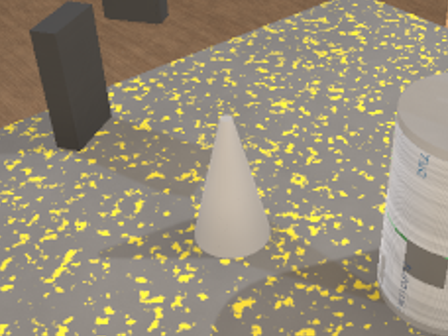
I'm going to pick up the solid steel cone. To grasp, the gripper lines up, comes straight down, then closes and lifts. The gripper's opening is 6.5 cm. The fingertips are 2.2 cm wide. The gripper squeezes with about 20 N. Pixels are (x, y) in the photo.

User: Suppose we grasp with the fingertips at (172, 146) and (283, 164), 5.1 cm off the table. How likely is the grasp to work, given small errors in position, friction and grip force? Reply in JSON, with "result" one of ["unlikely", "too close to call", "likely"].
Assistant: {"result": "likely"}
